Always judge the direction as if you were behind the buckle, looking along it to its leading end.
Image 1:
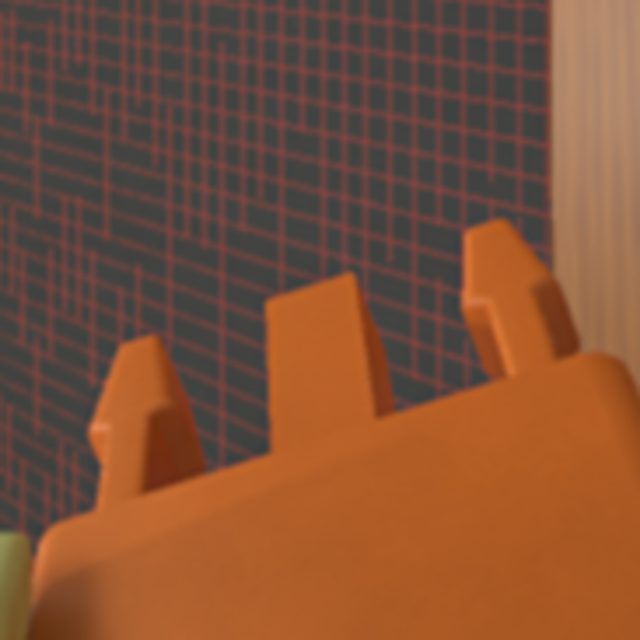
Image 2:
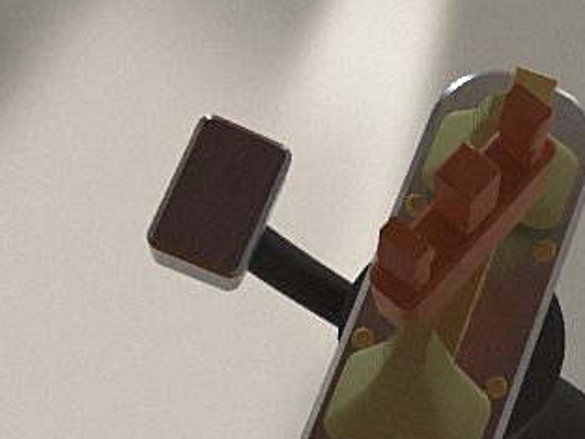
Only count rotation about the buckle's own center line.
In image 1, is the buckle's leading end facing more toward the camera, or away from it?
away

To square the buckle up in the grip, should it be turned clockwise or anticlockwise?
clockwise
